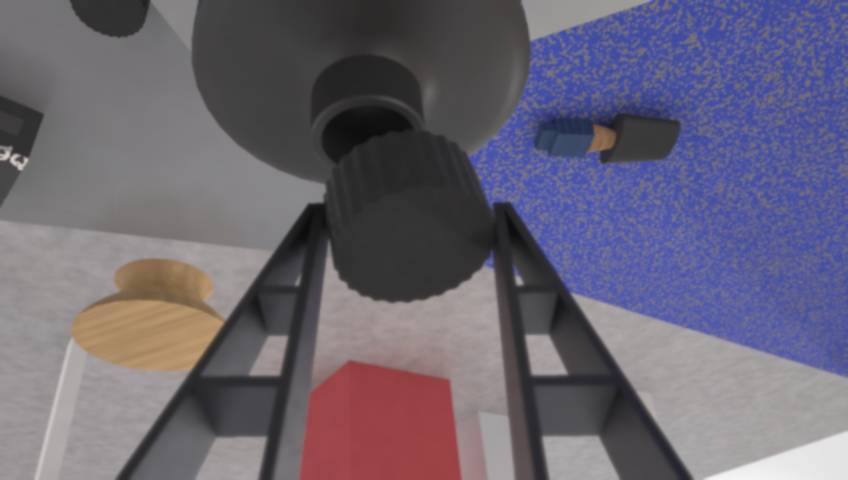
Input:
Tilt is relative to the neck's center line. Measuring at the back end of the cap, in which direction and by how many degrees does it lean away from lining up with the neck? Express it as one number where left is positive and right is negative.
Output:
-7°
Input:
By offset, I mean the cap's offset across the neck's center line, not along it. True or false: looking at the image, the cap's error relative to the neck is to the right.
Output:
True
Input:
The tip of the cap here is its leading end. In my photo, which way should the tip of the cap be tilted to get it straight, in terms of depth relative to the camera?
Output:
Toward the camera
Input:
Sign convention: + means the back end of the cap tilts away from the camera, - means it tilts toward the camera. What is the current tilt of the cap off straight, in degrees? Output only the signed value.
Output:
-8
